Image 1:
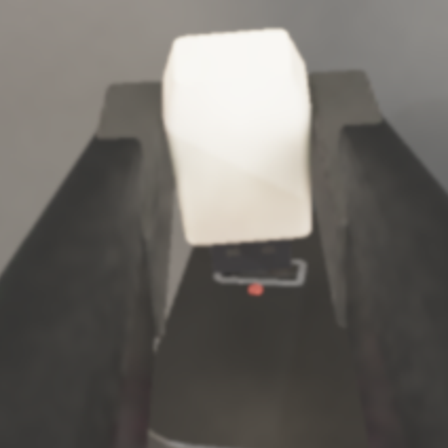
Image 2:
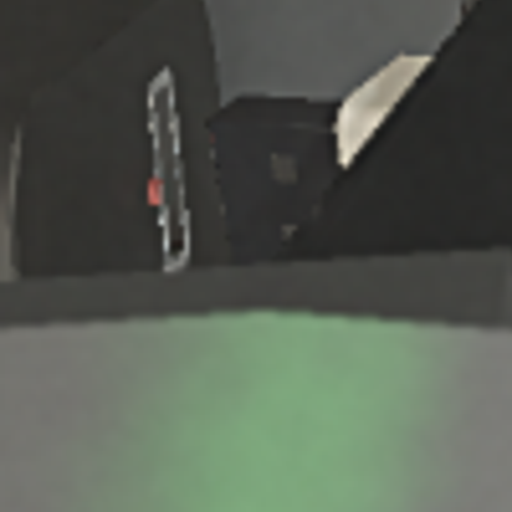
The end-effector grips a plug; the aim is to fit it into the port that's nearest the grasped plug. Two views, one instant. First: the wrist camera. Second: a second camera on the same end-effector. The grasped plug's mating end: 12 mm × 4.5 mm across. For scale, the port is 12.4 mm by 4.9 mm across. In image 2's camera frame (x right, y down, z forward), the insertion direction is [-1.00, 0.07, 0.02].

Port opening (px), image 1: [260, 270]
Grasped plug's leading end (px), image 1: [252, 259]
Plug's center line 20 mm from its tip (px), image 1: [244, 179]
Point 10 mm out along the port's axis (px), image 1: [257, 218]
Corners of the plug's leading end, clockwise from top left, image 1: [213, 250], [289, 244], [292, 269], [213, 275]
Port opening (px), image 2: [169, 173]
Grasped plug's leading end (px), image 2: [236, 183]
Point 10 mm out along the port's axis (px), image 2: [306, 164]
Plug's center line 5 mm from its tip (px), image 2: [297, 188]
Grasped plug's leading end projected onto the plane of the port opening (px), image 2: [151, 189]
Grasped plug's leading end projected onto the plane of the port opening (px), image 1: [253, 291]
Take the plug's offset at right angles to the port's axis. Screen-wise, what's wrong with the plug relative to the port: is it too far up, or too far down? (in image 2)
It's too far down on the screen.
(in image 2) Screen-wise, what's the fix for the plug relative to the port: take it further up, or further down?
Take it further up on the screen.
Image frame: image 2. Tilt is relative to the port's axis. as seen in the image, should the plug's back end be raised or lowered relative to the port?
it should be raised.
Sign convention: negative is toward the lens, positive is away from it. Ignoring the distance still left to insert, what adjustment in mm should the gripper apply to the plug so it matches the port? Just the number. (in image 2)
5.5
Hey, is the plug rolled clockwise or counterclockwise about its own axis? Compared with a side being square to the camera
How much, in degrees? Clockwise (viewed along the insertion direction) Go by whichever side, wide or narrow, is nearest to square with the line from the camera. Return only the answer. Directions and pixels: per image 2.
27° counterclockwise
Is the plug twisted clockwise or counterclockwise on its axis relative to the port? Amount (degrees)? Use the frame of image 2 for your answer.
11° counterclockwise
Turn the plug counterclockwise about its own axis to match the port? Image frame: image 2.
No
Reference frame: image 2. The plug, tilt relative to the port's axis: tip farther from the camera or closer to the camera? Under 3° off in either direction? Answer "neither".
Farther
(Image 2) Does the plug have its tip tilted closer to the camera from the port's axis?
No
